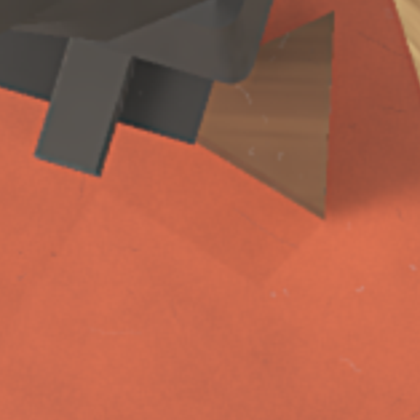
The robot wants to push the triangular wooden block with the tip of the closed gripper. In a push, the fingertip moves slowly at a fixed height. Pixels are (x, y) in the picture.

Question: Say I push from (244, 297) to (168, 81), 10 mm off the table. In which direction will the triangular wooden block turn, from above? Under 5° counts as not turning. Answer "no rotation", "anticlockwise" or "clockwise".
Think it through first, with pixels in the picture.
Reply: In the picture, it goes mostly up.
The center of mass is at (269, 114).
The push's line passes left of the center of mass.
Pushing up, left of the center of mass, turns it clockwise.
Answer: clockwise
